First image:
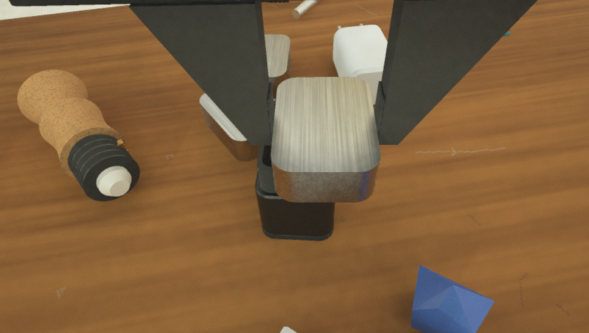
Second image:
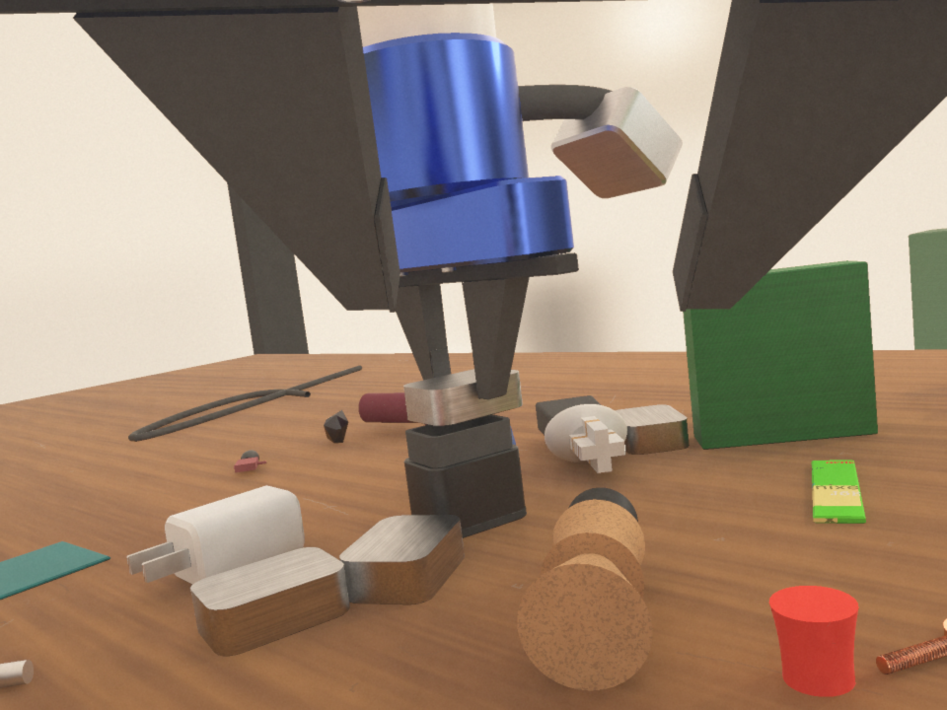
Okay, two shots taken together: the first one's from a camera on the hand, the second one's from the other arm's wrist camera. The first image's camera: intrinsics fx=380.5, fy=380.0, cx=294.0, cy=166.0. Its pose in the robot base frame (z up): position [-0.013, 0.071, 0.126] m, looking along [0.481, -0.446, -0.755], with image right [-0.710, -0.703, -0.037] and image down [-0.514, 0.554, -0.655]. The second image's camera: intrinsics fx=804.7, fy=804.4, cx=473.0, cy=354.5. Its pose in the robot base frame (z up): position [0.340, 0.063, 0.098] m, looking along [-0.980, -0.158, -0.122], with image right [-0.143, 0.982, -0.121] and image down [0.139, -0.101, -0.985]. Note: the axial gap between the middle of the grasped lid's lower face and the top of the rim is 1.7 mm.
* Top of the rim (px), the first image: (297, 133)
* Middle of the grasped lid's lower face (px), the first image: (323, 150)
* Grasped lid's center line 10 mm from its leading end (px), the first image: (324, 127)
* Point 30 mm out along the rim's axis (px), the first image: (293, 54)
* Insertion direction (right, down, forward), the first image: [0.04, 0.65, 0.76]
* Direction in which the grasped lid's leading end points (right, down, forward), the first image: [0.04, 0.65, 0.76]
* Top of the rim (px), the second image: (457, 424)
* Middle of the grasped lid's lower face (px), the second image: (465, 412)
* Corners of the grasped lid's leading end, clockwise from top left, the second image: (402, 419), (485, 399), (529, 405), (442, 427)
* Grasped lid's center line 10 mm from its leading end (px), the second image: (462, 386)
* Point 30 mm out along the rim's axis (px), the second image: (447, 344)
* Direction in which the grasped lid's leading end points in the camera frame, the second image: [0.12, 0.99, 0.12]
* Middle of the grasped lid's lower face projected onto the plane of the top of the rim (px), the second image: (466, 416)
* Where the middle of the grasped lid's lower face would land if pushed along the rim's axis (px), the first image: (323, 154)
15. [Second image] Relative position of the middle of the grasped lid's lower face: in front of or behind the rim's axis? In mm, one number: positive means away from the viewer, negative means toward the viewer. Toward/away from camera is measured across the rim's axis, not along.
12.4
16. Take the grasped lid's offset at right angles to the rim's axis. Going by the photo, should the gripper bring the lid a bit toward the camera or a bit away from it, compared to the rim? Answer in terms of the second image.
A bit toward the camera, 12.4 mm.
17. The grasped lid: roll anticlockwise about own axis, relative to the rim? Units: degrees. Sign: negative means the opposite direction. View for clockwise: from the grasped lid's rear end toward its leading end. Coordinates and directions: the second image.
2.5
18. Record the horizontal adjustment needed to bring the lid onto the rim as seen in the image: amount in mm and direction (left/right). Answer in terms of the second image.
3.6 mm left
